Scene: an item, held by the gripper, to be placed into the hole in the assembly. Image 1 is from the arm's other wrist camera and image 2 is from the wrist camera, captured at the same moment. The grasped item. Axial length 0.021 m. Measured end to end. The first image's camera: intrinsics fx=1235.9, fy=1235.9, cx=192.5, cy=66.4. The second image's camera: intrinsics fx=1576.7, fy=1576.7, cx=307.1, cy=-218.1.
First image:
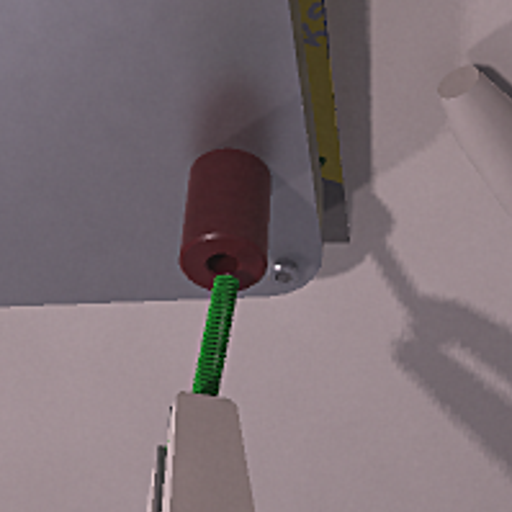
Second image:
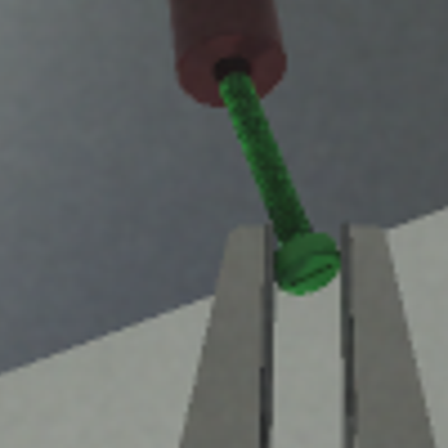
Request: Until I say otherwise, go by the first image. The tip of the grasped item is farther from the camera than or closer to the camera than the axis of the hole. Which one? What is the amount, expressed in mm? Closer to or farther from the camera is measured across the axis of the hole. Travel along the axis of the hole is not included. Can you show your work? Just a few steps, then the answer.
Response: The first image: tip at (227, 280), hole at (222, 265)
The second image: tip at (234, 83), hole at (232, 72)
Let g be the gap along the axis, d the offset away from the first image's camera, and s the offset to the right in the first image
s ≈ 0.7 mm
In the first image it looks 1.7 mm out along the axis: 0.76 g + 0.65 d = 1.7
In the second image it looks 0.0 mm across the axis (right is positive): 0.99 d - 0.1 s = 0.0
Solving: g = 2.2 mm, d = 0.1 mm
So: farther, 0.1 mm

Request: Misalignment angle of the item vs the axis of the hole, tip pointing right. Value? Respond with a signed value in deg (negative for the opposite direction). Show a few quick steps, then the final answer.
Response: Tip at (227, 280)
10 mm back along its center line: (211, 359)
If it were straight, that would be at (221, 351)
The difference has a component of 9.4 px left
At about 9.16 px/mm, that's 9.4 / 9.16 = 1.0 mm
Its tail end leans asin(1.0 / 10) = 6° that way, so its tip points right
So: +6

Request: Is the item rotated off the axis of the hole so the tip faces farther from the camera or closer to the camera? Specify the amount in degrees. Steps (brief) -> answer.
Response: If it were straight, the item would be seen about 50° from end-on
It's seen about 60° from end-on
Its tail end leans 60 - 50 = 10° farther from the camera, so its tip points closer to the camera
So: closer, 10°

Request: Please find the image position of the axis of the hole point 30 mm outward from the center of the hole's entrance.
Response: (203, 500)

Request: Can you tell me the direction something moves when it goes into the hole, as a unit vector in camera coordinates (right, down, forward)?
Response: [0.08, -0.64, 0.76]

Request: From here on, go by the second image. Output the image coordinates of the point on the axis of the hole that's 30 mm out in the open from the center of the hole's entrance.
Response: (273, 352)

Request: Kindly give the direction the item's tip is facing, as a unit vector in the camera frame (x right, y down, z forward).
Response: [-0.33, -0.60, 0.73]

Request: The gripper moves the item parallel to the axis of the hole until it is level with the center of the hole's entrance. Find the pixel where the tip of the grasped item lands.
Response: (231, 67)

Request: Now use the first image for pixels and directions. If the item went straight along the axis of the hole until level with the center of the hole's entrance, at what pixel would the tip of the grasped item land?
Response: (228, 266)
